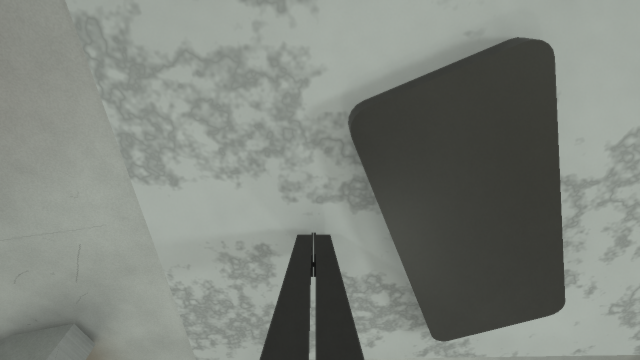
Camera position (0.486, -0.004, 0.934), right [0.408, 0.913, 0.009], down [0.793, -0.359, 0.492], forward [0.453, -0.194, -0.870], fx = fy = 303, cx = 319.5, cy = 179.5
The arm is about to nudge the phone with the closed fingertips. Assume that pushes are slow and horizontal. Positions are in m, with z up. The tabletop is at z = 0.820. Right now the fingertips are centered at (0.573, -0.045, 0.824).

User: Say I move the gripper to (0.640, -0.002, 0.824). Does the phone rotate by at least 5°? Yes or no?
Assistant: Yes
